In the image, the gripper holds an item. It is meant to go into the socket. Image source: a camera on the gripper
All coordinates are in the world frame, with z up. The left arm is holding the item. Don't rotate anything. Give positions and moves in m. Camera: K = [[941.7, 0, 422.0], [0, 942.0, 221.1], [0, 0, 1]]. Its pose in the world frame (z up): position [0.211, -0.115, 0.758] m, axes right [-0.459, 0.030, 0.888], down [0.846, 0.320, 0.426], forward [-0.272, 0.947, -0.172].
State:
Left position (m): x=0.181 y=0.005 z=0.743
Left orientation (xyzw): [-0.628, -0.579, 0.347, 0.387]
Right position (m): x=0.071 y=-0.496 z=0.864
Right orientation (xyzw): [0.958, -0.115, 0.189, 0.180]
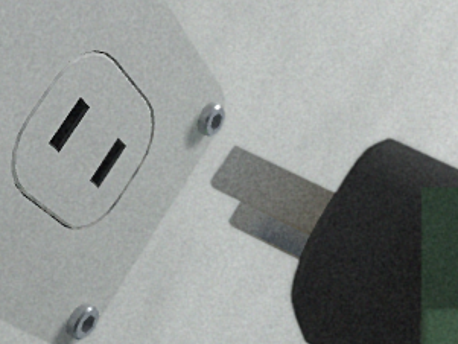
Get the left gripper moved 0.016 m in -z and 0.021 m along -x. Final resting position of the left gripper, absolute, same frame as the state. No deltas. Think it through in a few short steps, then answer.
Now at x=0.181 y=0.005 z=0.743
Move by x=-0.021 y=0.000 z=-0.016
x: 0.181 - 0.021 = 0.160
y: 0.005 + 0.000 = 0.005
z: 0.743 - 0.016 = 0.727
Final answer: x=0.160 y=0.005 z=0.727

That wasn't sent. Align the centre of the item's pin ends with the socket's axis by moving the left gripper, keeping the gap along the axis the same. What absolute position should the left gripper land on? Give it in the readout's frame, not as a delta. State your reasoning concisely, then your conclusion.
Now at x=0.181 y=0.005 z=0.743
Move by x=0.003 y=0.002 z=0.000
x: 0.181 + 0.003 = 0.184
y: 0.005 + 0.002 = 0.007
z: 0.743 + 0.000 = 0.743
Final answer: x=0.184 y=0.007 z=0.743
